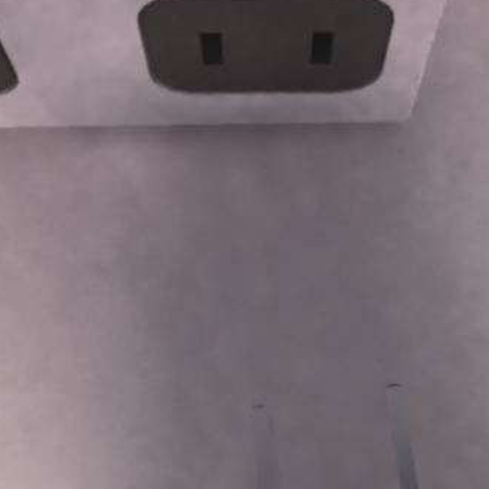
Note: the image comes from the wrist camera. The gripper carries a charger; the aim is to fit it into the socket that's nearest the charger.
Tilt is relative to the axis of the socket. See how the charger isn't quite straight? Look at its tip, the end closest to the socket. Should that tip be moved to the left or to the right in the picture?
Right
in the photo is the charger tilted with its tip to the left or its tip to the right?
left
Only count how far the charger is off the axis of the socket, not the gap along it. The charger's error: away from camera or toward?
Toward the camera.
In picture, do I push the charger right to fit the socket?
No
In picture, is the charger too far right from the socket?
Yes
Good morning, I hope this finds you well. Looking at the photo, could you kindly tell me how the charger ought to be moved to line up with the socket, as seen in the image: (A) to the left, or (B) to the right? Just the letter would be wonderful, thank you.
A
